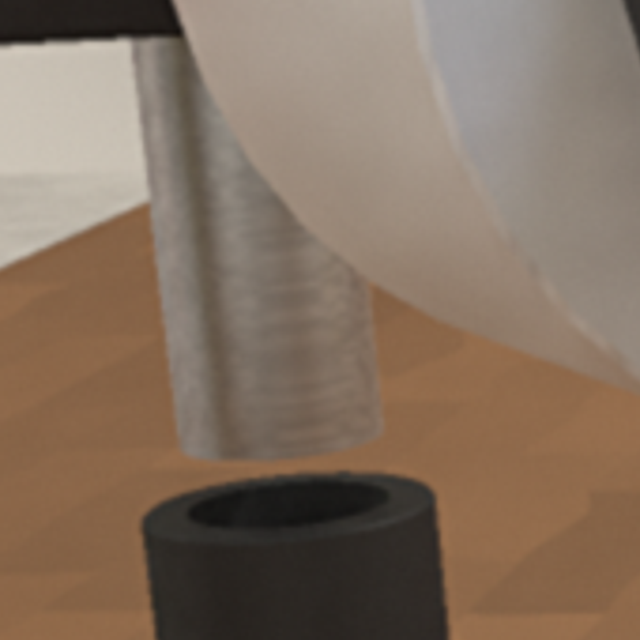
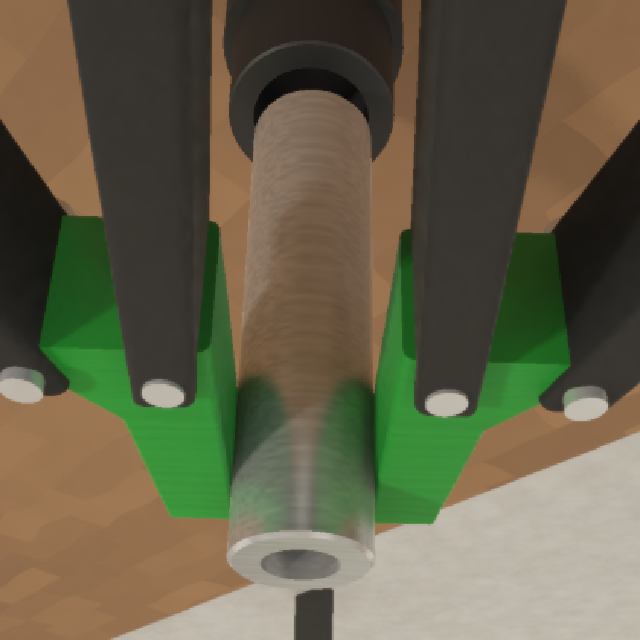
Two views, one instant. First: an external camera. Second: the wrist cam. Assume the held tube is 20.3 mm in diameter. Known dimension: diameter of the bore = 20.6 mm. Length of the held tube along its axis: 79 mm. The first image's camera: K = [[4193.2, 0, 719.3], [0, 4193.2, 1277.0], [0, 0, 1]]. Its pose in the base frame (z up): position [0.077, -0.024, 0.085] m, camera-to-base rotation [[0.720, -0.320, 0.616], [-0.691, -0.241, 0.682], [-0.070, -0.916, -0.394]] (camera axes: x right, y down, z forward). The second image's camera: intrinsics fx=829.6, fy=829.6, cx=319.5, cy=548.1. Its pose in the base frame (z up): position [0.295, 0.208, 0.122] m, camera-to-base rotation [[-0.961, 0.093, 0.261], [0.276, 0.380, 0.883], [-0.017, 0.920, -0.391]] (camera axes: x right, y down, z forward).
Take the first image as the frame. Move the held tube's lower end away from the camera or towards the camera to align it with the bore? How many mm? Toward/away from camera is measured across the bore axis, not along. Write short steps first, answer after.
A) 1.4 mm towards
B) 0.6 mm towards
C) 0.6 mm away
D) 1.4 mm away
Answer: The first image: tip at [282, 438], bore at [288, 504]
The second image: tip at [312, 142], bore at [311, 120]
Let g be the gap along the axis, d the offset away from the first image's camera, and s the offset to the right in the first image
s ≈ 0.1 mm
In the first image it looks 6.4 mm out along the axis: 0.98 g + 0.21 d = 6.4
In the second image it looks 3.3 mm out along the axis: 0.64 g + 0.73 d - 0.25 s = 3.3
Solving: g = 6.8 mm, d = -1.4 mm
Answer: D
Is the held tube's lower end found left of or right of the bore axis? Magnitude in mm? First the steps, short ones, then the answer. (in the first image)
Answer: Tip at [282, 438], bore at [288, 504]
Gap along the axis ≈ 6.9 mm
Pushed straight in, it lands at [289, 507]
Its miss has a component of 1.1 px right
Scale that way ≈ 10.07 px/mm
Offset = 1.1 / 10.07 = 0.1 mm
Answer: 0.1 mm right
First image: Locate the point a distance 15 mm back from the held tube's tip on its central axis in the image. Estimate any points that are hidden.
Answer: [264, 285]
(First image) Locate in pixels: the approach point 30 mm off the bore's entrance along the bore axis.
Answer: [254, 198]
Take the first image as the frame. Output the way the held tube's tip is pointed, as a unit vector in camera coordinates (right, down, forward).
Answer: [0.07, 0.92, 0.39]
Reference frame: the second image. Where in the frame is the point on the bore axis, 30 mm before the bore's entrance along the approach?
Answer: [307, 251]
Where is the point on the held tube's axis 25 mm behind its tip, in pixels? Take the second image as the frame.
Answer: [309, 254]
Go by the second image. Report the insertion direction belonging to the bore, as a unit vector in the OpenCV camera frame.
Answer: [0.02, -0.92, 0.39]
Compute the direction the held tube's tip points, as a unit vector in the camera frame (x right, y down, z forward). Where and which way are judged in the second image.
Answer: [0.02, -0.92, 0.39]
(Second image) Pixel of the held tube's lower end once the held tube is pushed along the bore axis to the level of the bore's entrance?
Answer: [313, 113]
